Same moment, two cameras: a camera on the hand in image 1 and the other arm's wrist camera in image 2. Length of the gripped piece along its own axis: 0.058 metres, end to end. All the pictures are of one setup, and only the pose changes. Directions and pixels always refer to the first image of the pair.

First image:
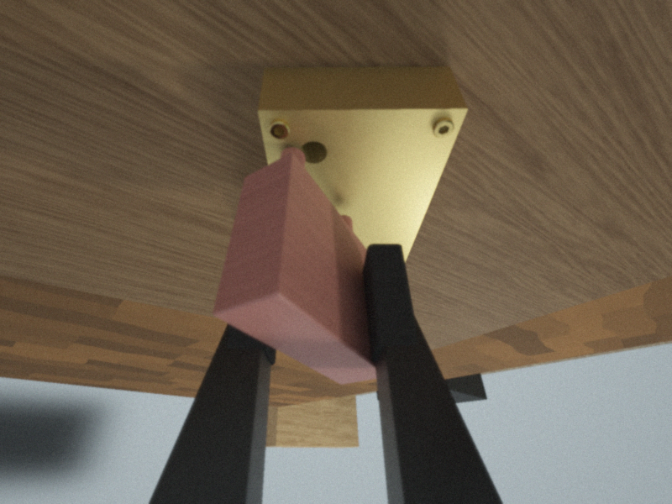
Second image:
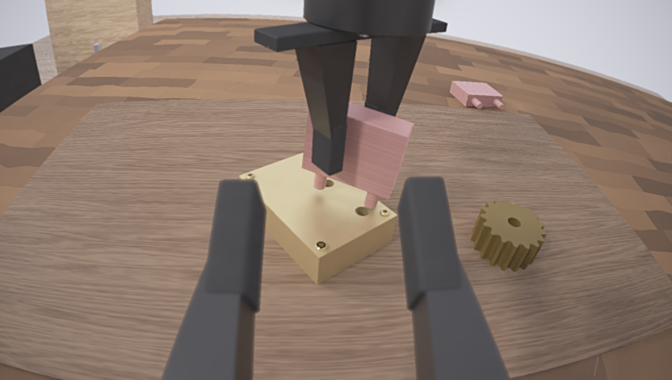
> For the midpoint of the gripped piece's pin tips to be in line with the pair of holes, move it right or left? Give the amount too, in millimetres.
left, 1.9 mm

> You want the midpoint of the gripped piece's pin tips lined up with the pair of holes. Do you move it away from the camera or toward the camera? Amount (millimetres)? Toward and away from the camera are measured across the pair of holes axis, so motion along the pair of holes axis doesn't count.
away, 2.0 mm

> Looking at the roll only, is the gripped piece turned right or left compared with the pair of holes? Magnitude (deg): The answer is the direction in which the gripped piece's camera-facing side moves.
left, 30 degrees

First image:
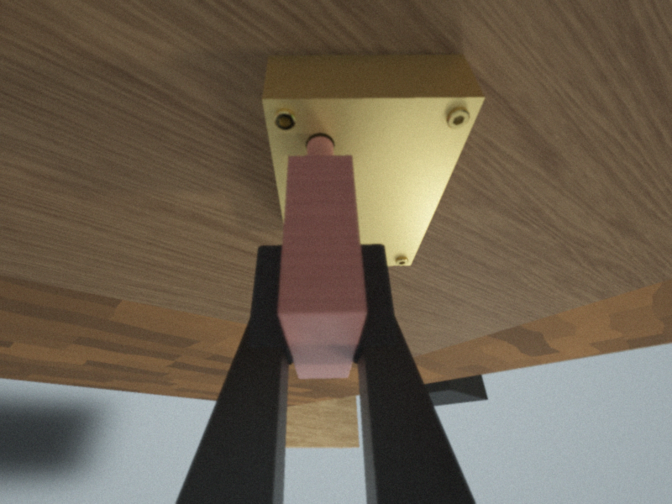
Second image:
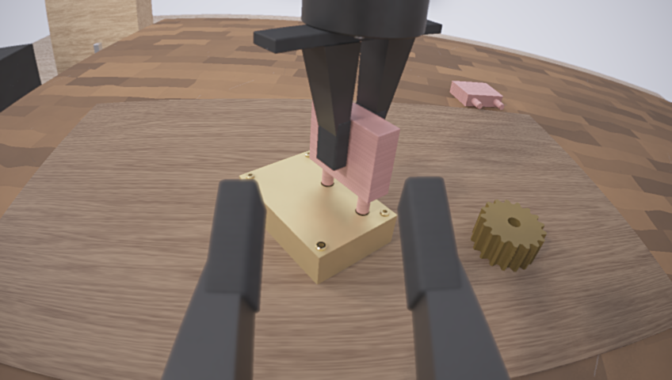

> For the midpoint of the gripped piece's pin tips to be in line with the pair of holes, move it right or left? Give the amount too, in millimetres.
0.0 mm

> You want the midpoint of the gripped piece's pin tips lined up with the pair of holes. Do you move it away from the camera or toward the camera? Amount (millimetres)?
0.0 mm

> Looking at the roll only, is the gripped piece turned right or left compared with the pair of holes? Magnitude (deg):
0 degrees

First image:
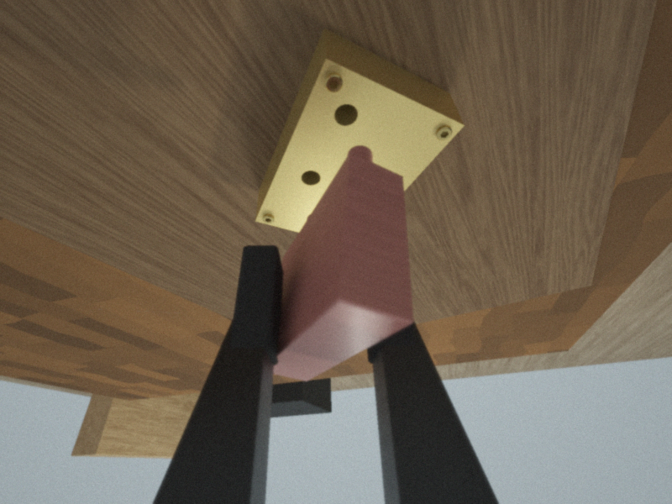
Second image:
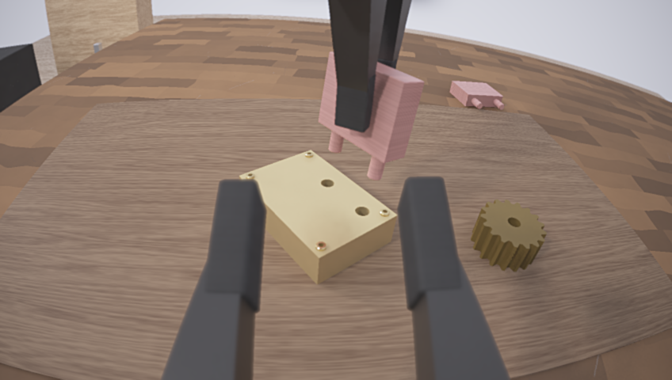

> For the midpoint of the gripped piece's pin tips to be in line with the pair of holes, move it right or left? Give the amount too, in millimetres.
left, 2.6 mm

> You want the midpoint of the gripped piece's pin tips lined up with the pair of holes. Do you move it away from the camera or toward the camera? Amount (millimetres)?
away, 4.2 mm

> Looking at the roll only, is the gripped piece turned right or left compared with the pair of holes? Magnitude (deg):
0 degrees

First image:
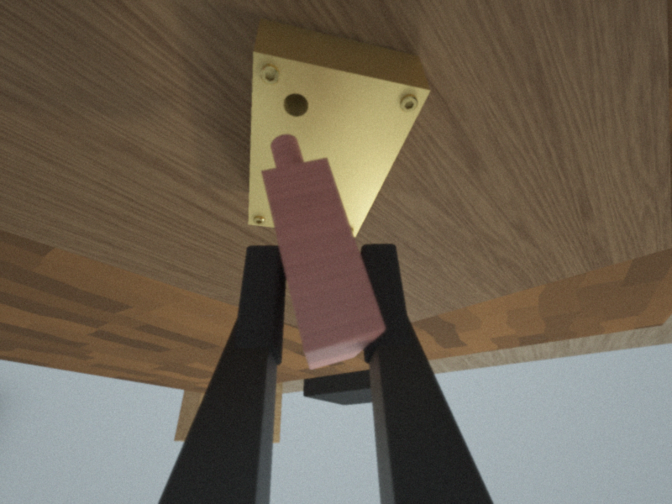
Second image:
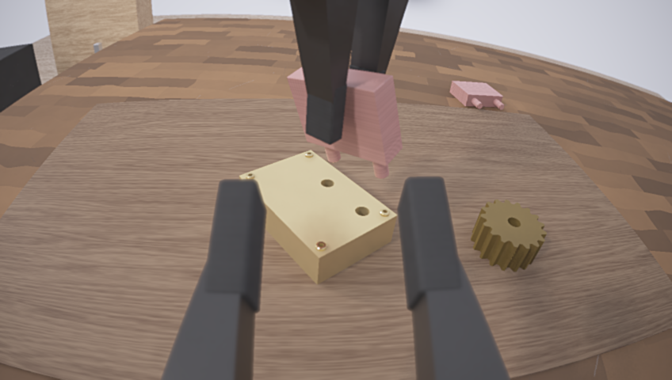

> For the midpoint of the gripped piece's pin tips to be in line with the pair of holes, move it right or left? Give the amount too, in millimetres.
left, 0.3 mm

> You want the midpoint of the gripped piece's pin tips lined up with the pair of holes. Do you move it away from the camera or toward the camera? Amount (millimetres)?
away, 7.6 mm

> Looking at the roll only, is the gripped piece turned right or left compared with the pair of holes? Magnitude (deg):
left, 12 degrees
